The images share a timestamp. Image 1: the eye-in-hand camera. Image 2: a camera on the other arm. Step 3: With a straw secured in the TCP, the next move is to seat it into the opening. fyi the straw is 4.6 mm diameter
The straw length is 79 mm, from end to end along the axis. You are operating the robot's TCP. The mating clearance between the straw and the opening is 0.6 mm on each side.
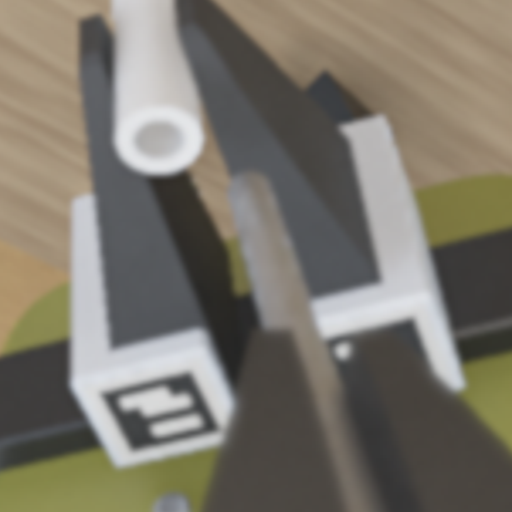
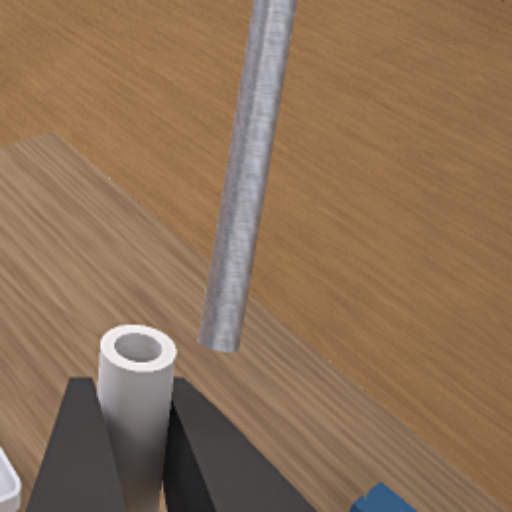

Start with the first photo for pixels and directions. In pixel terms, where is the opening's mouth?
[159, 140]

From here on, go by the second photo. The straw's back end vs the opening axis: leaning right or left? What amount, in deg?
Right, 3°

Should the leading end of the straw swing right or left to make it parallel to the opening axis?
Right

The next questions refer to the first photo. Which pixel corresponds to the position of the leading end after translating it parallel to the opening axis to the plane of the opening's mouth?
[245, 162]

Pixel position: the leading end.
[249, 192]

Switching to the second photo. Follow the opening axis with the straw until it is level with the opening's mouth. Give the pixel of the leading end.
[213, 380]

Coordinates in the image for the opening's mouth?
[138, 347]

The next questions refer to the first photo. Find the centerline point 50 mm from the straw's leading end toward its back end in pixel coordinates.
[325, 431]

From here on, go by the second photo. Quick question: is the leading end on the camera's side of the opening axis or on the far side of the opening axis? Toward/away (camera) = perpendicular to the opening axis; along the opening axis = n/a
Camera's side

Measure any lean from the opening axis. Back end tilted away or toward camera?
away

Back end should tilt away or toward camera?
toward

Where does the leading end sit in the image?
[218, 345]

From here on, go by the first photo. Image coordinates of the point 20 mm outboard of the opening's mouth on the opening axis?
[167, 270]

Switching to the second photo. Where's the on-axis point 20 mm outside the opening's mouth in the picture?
[150, 203]

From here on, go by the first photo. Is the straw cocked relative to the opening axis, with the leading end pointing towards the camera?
No

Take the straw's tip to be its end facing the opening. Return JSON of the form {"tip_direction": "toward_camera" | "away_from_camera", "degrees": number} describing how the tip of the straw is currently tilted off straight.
{"tip_direction": "away_from_camera", "degrees": 21}
